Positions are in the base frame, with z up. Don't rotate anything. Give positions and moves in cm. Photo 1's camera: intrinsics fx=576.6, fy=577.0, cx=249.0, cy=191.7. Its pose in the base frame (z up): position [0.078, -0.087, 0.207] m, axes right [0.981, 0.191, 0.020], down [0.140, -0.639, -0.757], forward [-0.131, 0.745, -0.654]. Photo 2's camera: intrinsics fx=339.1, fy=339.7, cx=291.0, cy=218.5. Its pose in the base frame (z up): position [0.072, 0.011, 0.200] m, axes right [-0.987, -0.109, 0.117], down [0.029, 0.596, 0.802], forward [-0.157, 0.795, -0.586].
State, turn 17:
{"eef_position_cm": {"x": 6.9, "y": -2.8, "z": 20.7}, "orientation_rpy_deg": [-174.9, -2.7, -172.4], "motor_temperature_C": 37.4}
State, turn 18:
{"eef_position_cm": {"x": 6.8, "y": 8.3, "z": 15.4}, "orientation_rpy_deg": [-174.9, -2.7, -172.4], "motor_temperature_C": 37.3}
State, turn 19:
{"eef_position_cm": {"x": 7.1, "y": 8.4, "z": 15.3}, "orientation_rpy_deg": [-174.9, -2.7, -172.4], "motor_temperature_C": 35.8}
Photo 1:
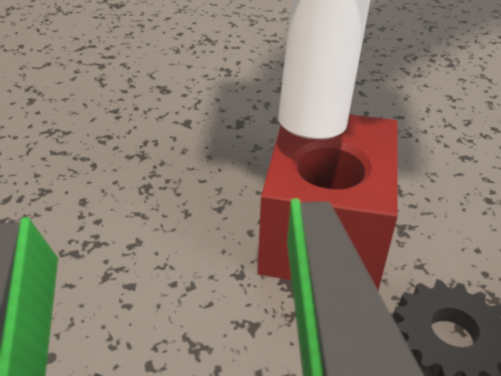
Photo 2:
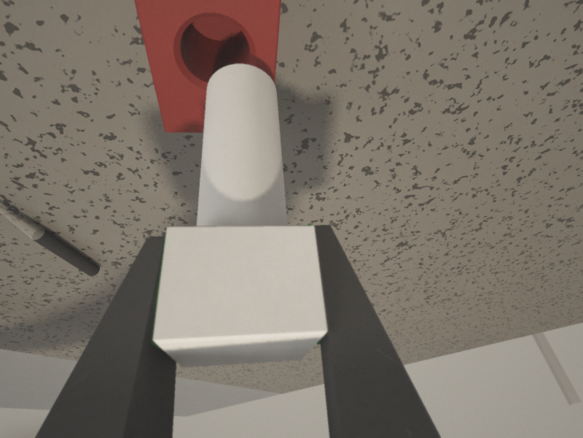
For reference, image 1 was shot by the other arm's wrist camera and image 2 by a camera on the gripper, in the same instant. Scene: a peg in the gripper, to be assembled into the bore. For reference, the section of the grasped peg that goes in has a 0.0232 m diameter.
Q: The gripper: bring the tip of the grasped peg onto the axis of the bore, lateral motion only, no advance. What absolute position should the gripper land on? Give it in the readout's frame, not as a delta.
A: {"x": 7.9, "y": 7.8, "z": 15.3}

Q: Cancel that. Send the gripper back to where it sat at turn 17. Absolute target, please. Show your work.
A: Now at {"x": 7.1, "y": 8.4, "z": 15.3}
Move by {"x": -0.2, "y": -11.2, "z": 5.4}
x: 7.1 - 0.2 = 6.9
y: 8.4 - 11.2 = -2.8
z: 15.3 + 5.4 = 20.7
Answer: {"x": 6.9, "y": -2.8, "z": 20.7}

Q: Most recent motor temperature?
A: 35.8 C

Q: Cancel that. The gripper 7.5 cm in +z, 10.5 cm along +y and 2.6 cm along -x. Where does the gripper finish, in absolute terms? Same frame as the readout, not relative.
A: {"x": 4.5, "y": 18.9, "z": 22.8}
